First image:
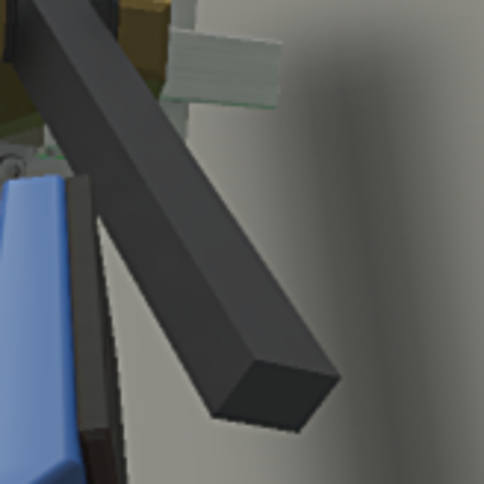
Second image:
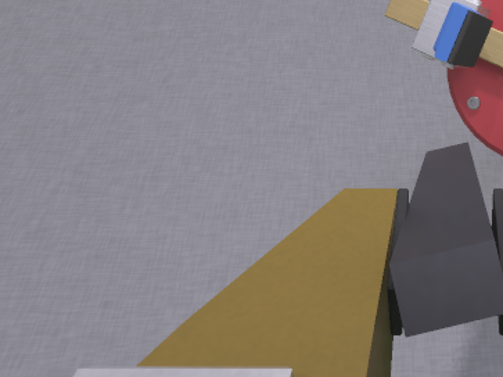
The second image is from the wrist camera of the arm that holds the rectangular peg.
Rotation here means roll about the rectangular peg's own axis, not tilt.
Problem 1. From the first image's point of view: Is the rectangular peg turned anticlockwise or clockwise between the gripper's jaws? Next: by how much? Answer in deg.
13.1° clockwise
